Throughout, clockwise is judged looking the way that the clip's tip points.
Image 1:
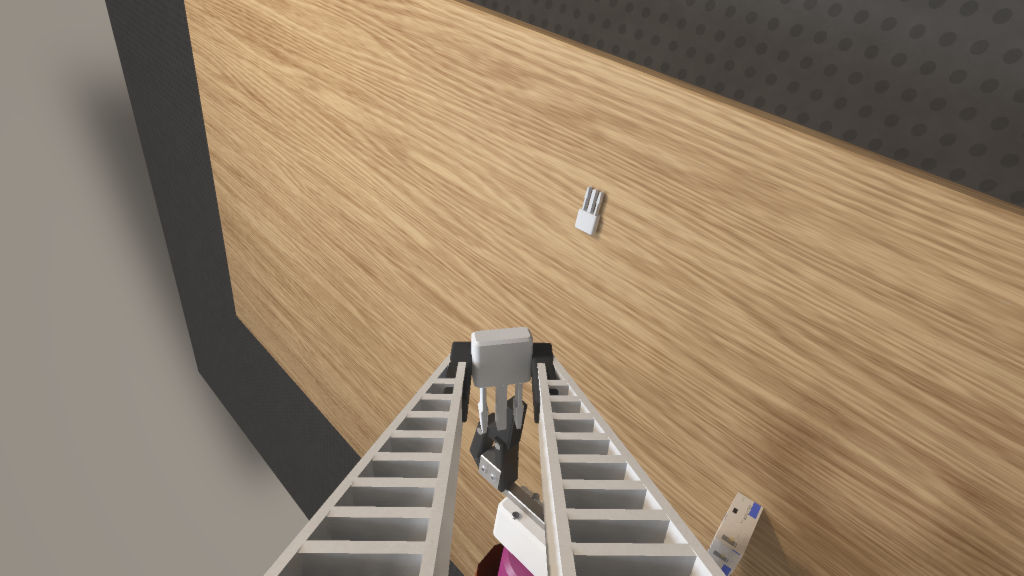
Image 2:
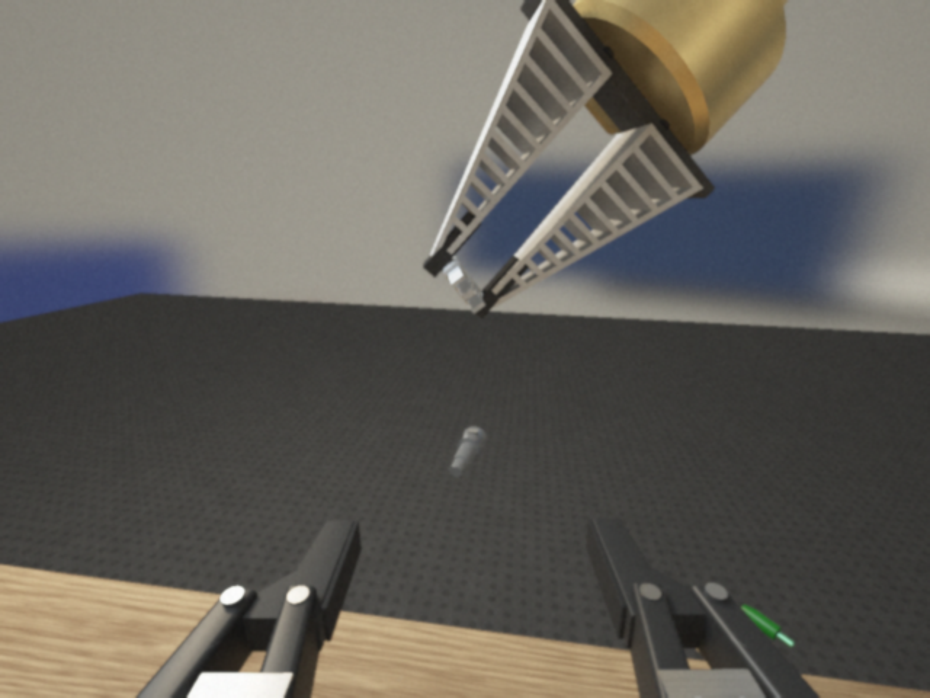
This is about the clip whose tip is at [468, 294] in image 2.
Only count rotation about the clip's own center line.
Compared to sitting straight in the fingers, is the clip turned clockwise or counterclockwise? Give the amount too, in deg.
counterclockwise, 11°
